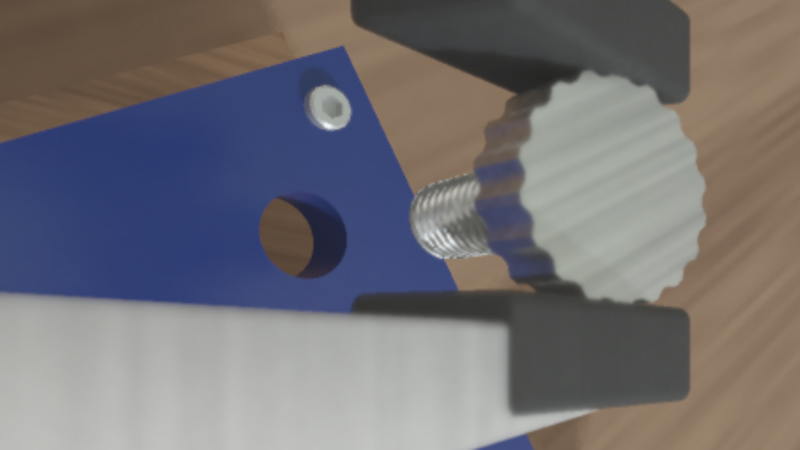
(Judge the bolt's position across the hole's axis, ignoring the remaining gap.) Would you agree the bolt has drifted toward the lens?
No
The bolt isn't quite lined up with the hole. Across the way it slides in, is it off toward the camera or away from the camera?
away
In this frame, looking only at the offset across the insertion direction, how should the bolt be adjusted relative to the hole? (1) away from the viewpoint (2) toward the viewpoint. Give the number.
2
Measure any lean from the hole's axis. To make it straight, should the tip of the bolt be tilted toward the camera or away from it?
The tip should be tilted 6.9° toward the camera.
